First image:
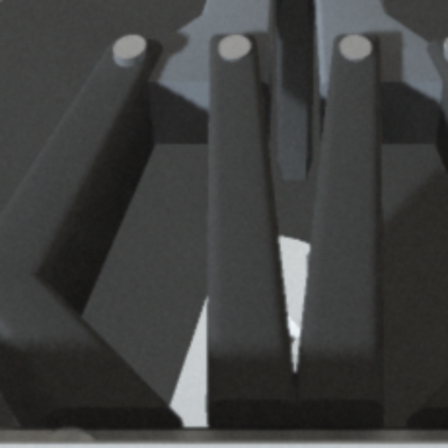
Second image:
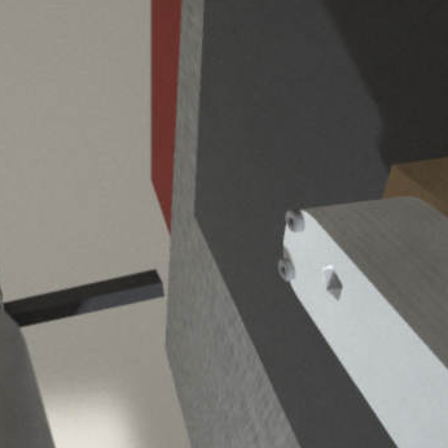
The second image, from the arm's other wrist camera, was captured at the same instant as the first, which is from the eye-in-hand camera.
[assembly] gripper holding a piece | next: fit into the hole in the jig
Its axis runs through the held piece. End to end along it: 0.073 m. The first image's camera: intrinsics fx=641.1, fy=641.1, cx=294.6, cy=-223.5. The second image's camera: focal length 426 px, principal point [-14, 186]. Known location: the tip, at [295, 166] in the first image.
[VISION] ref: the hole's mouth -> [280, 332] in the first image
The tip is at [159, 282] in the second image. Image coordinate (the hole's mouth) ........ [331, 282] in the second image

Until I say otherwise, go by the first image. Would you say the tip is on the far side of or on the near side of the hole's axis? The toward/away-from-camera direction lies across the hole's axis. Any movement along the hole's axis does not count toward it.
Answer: far side

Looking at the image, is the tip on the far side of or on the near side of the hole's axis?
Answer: far side

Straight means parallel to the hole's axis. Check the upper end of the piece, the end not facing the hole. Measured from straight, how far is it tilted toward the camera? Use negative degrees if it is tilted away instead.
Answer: 8°

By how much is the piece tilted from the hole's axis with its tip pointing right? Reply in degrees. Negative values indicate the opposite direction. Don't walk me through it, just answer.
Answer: 2

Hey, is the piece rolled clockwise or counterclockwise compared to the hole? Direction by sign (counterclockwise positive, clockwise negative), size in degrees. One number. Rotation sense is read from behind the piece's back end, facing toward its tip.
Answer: 12

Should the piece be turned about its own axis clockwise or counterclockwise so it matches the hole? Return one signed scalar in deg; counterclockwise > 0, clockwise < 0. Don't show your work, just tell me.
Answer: -12

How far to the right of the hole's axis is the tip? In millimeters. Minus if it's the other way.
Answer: 1.8
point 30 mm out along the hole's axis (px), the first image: [284, 219]
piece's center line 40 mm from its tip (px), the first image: [295, 15]
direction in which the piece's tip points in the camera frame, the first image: [0.00, 0.94, 0.35]
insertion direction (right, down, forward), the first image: [-0.03, 0.98, 0.21]
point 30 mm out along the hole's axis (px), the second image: [201, 294]
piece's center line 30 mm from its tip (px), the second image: [51, 306]
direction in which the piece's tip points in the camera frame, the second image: [0.97, -0.24, -0.09]
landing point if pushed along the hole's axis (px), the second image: [322, 266]
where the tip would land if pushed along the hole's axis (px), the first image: [289, 313]

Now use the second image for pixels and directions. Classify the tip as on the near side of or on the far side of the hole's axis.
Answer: far side

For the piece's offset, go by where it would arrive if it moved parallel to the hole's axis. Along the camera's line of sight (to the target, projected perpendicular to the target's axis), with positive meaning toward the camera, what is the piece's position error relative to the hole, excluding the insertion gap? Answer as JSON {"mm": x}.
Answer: {"mm": -2.2}
